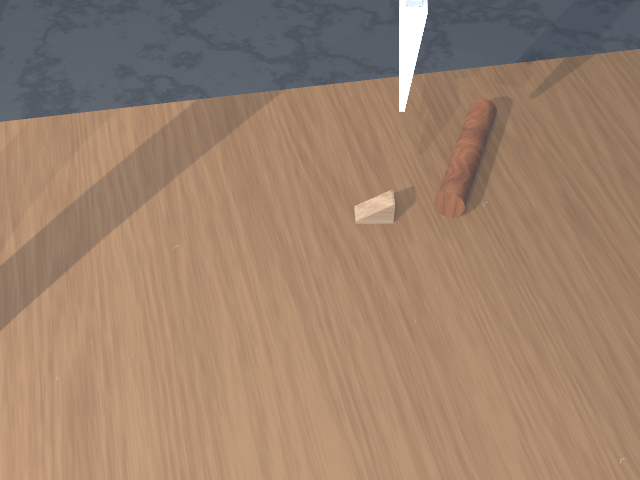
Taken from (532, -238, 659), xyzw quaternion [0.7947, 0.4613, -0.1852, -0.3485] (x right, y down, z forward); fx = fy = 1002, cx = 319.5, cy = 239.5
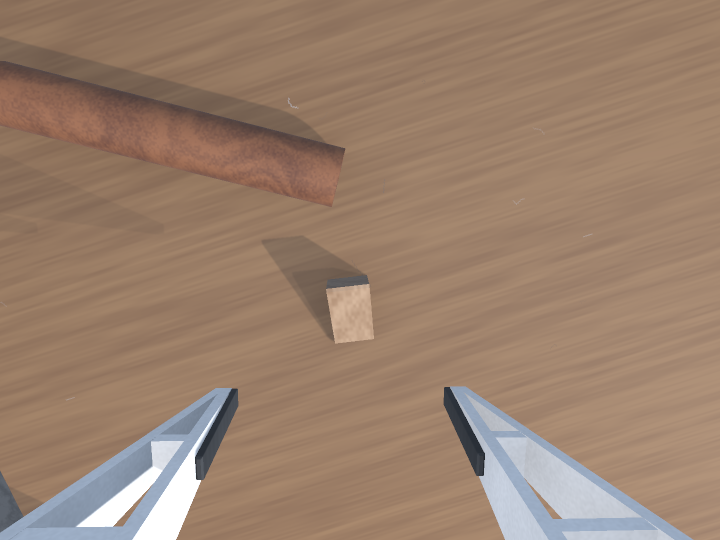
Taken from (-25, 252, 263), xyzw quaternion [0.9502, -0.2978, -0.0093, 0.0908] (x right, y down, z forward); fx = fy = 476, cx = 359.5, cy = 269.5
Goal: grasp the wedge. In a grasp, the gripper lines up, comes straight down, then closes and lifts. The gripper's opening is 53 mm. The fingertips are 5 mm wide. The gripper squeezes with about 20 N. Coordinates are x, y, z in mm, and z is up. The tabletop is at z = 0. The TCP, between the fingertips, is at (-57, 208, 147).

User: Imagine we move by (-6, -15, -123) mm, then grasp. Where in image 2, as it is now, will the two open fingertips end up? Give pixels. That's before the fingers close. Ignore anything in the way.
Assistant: (297, 320) and (399, 320)

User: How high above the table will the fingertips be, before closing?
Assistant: 25 mm

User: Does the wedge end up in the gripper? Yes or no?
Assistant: No

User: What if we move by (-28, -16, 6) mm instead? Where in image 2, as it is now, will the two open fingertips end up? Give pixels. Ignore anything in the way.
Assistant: (180, 514) and (388, 511)

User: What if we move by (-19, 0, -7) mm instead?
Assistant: (187, 423) and (381, 422)

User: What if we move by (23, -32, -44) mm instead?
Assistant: (372, 375) and (519, 374)
